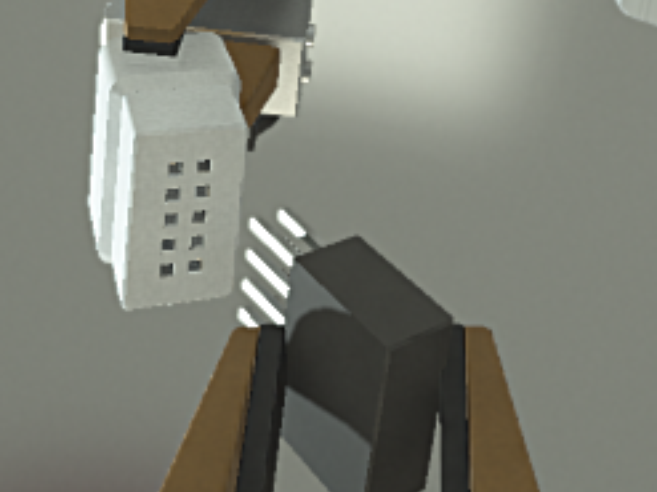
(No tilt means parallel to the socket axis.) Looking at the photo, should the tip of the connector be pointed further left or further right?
It should be pointed further right.
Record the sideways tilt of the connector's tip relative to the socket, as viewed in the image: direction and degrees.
Left, 18°
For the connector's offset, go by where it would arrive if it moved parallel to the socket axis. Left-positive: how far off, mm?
-5.9 mm
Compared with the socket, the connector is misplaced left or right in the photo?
Right
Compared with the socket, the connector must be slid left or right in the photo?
Left
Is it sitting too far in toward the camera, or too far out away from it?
Too far in toward the camera
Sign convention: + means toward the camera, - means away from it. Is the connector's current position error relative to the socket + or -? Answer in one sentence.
The error is +.
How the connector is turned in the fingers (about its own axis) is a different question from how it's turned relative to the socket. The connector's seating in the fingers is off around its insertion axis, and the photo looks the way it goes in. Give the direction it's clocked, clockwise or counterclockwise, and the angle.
clockwise, 10°
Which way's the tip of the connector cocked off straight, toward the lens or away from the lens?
Toward
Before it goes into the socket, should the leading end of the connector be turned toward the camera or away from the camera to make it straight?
away
